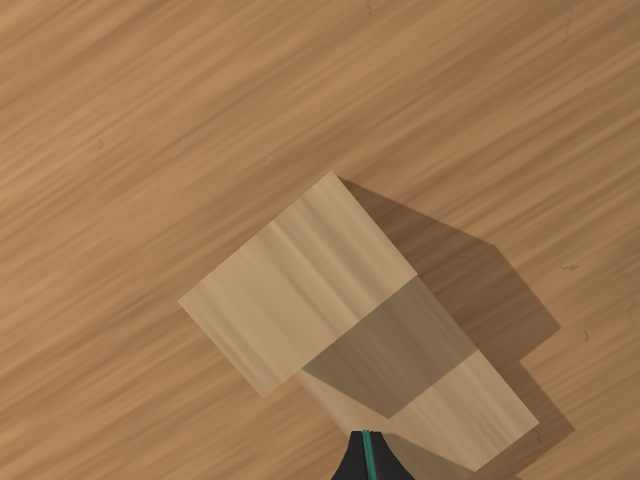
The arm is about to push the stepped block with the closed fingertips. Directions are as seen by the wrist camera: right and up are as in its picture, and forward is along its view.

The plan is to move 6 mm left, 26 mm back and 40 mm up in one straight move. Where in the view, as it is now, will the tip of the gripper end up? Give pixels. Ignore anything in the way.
(347, 324)

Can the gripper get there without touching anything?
No

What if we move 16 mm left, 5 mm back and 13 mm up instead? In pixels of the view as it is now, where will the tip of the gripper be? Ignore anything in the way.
(307, 413)

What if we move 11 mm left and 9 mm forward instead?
(324, 444)
